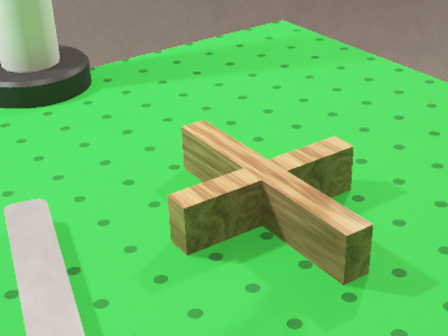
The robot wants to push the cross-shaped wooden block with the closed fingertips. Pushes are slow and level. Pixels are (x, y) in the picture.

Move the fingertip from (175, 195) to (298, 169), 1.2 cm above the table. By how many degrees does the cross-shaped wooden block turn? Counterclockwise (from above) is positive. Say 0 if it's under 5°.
-38
